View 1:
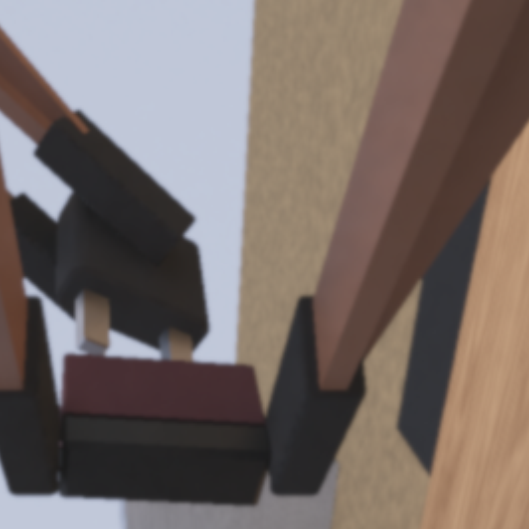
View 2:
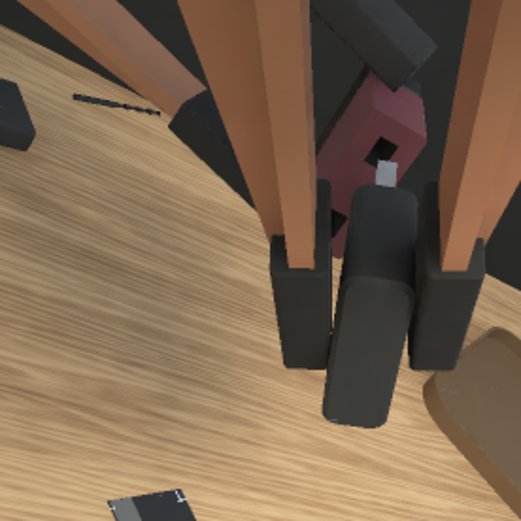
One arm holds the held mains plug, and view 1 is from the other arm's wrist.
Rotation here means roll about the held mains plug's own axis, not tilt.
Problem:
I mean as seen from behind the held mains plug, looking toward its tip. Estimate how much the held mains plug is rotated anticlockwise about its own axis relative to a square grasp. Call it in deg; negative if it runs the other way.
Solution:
-7

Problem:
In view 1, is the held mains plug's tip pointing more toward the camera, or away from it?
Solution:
toward

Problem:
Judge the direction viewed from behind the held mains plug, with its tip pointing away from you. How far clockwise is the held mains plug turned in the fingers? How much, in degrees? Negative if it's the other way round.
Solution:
+7
